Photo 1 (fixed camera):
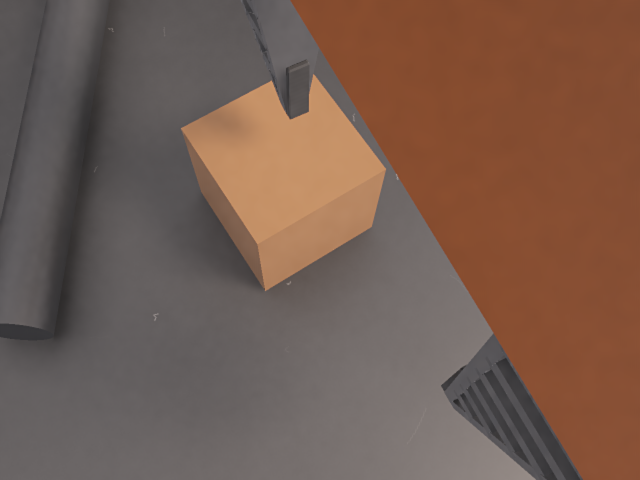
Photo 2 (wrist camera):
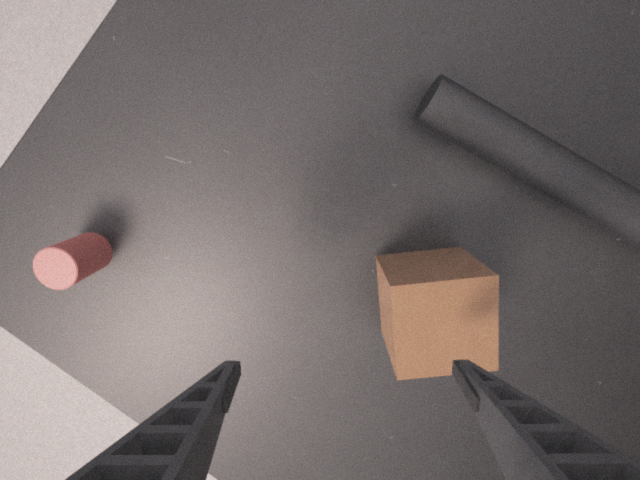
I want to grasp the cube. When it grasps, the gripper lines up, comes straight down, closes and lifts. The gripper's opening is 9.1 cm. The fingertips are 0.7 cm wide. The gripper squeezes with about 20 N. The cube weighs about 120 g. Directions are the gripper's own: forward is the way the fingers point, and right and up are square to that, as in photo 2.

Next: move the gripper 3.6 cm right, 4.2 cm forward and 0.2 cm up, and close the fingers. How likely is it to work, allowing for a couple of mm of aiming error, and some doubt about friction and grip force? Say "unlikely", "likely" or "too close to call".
likely

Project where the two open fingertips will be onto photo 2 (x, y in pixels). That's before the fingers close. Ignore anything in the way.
[324, 318] and [494, 317]
